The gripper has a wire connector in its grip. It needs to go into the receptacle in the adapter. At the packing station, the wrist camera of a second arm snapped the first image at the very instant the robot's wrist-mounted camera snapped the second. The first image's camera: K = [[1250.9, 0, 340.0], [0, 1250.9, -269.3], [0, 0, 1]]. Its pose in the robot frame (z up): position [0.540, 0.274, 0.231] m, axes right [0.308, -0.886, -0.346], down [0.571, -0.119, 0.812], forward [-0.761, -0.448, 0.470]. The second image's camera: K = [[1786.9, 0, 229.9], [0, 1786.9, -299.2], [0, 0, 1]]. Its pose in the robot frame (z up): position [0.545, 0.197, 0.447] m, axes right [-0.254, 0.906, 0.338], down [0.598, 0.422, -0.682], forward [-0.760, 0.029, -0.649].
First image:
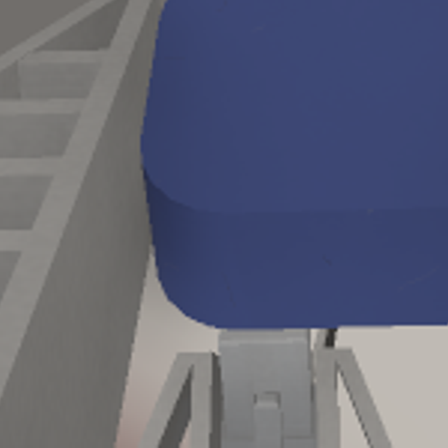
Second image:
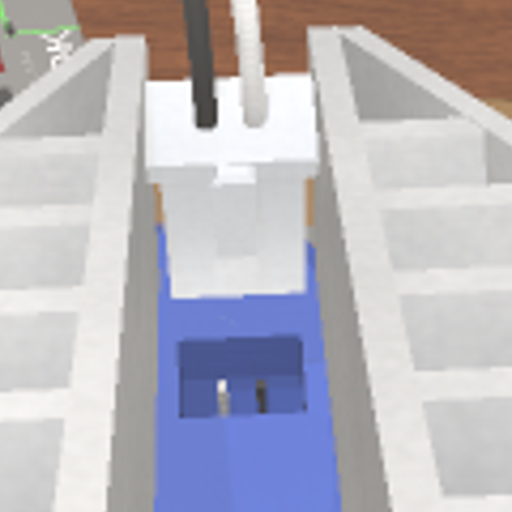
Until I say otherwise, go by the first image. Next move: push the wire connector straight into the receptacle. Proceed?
Yes. It's lined up and straight, so guide it straight in.
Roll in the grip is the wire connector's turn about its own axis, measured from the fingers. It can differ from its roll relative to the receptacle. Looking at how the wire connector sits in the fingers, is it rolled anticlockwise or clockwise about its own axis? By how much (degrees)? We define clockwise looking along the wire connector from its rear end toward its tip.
0 degrees
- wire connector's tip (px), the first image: (264, 316)
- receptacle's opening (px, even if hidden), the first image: (255, 191)
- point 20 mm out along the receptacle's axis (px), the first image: (265, 326)
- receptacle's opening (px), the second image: (241, 375)
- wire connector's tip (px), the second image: (236, 260)
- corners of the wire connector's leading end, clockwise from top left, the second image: (170, 226), (299, 220), (304, 294), (172, 300)
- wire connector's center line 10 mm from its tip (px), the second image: (233, 186)
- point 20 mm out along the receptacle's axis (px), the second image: (235, 248)
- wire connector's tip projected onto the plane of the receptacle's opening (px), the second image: (242, 376)
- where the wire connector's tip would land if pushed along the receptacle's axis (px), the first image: (254, 191)
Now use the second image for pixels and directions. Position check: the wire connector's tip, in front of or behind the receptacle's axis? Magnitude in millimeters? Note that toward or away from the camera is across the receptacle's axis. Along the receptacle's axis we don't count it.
0.0 mm
